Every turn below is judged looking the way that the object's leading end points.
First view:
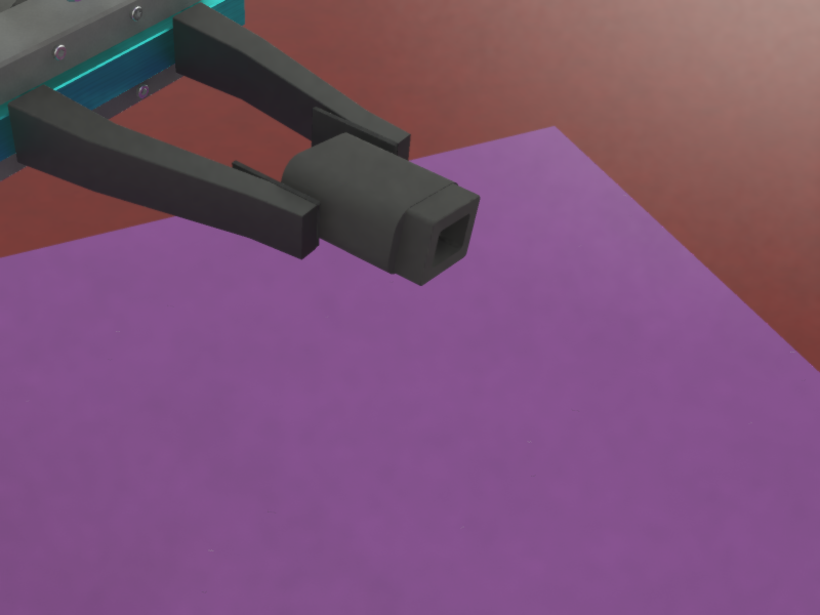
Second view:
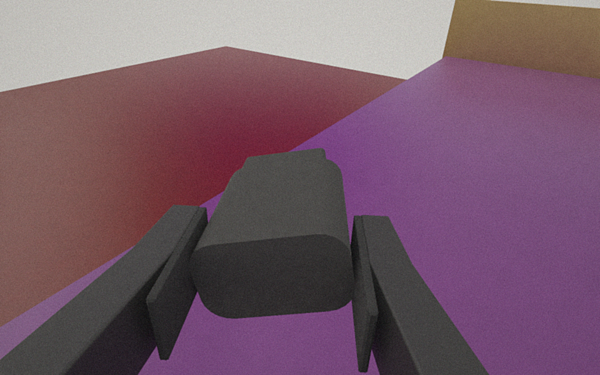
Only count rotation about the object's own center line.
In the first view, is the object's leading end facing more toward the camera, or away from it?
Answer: Toward
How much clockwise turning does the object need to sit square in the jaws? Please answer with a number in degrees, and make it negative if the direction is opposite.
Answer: 11
